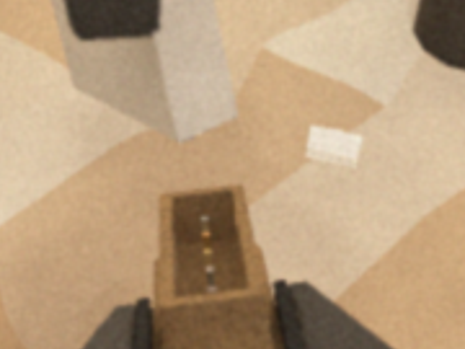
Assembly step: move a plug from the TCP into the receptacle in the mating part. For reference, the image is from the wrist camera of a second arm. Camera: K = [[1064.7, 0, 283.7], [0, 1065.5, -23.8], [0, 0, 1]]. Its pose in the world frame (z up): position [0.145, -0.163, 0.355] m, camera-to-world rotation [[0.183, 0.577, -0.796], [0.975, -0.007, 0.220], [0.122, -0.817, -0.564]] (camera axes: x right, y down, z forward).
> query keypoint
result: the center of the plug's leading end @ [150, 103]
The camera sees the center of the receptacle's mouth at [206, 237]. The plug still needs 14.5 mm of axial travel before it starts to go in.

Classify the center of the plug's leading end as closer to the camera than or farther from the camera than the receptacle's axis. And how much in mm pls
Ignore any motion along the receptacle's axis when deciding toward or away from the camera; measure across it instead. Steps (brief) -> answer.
Leading end at [150, 103], receptacle at [206, 237]
Gap along the axis ≈ 14.5 mm
Pushed straight in, it lands at [164, 233]
Its miss has a component of 9.7 px farther from the camera
Scale that way ≈ 4.01 px/mm
Offset = 9.7 / 4.01 = 2.4 mm
So: Farther, 2.4 mm
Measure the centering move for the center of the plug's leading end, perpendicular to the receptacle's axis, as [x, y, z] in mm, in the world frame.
[2.3, 4.0, 1.6]
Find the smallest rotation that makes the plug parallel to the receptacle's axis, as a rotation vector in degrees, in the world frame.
[-6, -3, -3]
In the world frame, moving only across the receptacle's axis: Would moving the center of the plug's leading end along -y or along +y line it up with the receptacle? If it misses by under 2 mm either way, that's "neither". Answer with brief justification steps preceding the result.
Move right ≈ 4.3 mm, along [0.03, 0.99, 0.14]
Move farther from the camera ≈ -2.4 mm, along [-0.91, 0.08, -0.42]
y: 4.3 × 0.99 + -2.4 × 0.08 = 4.1 mm
So: +y
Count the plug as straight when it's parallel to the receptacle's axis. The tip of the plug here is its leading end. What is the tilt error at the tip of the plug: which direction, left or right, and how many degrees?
Right, 6°
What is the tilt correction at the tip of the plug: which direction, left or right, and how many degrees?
Left, 6°
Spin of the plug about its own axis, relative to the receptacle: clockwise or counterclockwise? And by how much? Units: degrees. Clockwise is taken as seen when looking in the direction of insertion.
Counterclockwise, 28°
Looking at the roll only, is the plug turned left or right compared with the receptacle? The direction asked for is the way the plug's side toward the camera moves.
Right
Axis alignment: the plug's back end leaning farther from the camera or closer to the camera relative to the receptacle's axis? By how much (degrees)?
Closer, 4°
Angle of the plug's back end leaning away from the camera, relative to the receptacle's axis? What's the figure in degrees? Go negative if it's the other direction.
-4
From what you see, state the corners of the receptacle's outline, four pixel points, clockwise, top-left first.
[171, 196], [232, 189], [249, 288], [174, 298]
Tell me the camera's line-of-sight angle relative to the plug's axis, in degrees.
69°
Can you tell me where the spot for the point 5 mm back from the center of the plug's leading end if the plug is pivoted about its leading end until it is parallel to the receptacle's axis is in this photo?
[145, 56]
